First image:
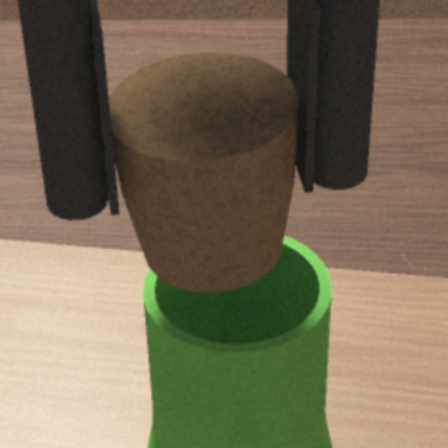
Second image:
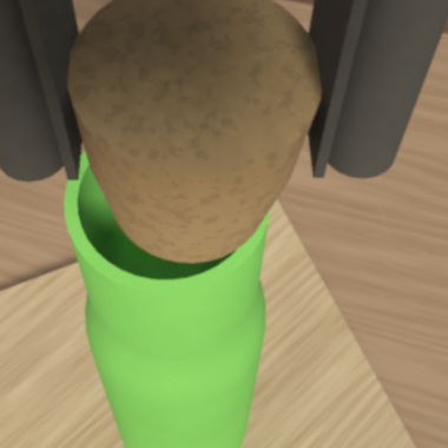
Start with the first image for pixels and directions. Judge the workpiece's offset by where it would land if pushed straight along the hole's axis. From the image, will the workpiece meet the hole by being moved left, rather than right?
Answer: No
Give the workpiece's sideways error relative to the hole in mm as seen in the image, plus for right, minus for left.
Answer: -4.5 mm
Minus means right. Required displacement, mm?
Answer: -4.5 mm
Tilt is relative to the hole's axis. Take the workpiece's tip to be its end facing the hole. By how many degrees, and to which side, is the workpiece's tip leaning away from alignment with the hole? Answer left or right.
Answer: 2 degrees, right
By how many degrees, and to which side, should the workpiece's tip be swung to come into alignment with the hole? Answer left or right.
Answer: 2 degrees, left
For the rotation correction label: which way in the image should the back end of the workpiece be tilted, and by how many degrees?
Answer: Right, 2°
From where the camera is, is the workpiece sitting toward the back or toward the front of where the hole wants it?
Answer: back
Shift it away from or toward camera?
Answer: Toward
